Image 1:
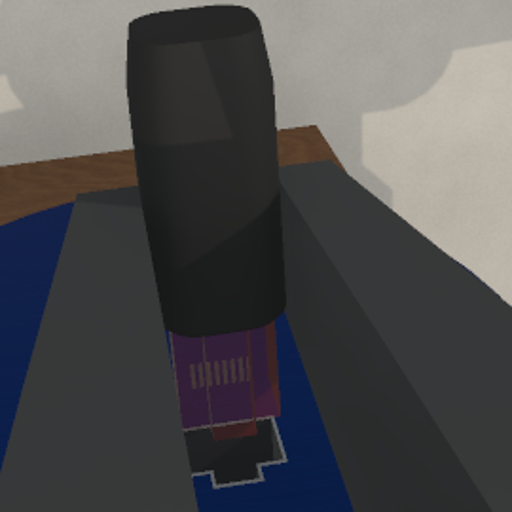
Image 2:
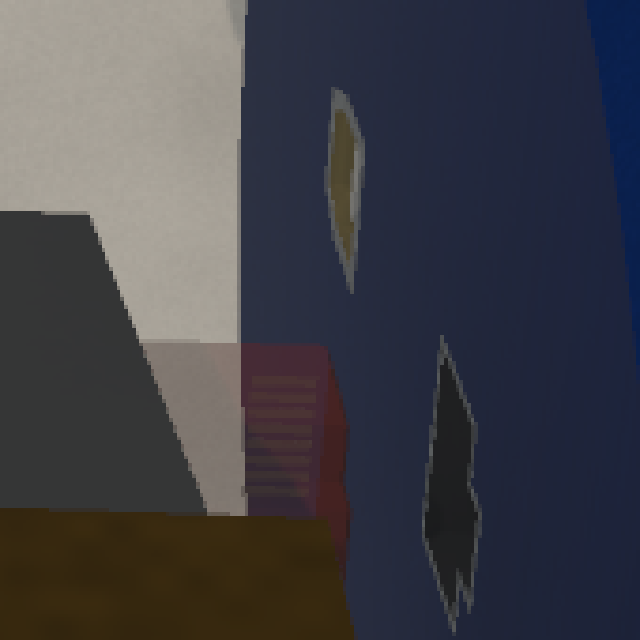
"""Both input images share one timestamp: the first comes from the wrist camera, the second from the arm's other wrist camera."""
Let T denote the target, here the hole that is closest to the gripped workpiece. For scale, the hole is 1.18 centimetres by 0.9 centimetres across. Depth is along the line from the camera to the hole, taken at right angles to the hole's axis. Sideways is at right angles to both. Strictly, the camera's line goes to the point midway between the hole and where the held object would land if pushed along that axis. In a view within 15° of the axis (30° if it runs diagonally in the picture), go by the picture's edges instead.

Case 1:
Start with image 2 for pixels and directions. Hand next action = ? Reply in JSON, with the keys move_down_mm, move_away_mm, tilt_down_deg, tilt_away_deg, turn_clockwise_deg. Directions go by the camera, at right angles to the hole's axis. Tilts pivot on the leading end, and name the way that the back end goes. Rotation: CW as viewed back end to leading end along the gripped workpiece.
{"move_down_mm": 0.1, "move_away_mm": 0.1, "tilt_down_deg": 1, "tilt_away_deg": -1, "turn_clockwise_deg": 0}
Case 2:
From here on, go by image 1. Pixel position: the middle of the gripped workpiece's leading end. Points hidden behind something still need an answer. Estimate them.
(227, 405)
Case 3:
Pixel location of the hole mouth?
(229, 445)
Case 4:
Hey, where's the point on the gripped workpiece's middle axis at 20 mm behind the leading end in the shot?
(214, 262)
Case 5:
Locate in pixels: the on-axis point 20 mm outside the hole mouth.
(218, 310)
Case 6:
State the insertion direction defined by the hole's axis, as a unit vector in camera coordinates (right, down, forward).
[0.10, 0.93, 0.36]
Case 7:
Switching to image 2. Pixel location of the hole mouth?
(448, 482)
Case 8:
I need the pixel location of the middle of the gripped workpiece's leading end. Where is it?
(331, 479)
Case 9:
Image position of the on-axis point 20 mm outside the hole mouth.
(69, 476)
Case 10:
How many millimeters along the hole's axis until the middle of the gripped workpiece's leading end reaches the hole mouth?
6 mm
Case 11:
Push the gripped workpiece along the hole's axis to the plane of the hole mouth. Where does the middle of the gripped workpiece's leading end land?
(448, 481)
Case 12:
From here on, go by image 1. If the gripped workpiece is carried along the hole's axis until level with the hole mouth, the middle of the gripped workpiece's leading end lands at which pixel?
(230, 445)
